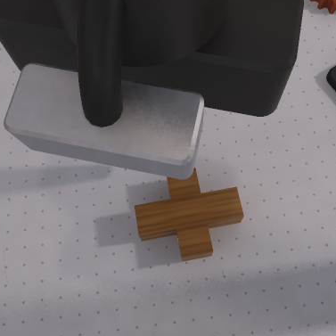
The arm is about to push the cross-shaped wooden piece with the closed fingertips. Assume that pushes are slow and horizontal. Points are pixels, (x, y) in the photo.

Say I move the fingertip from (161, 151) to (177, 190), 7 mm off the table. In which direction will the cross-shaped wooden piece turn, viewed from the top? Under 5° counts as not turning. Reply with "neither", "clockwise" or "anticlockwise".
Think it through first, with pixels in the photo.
In the photo, it goes mostly down.
The center of mass is at (188, 214).
The push's line passes through the center of mass.
Pushing down, through the center of mass, slides it with almost no turn.
Answer: neither
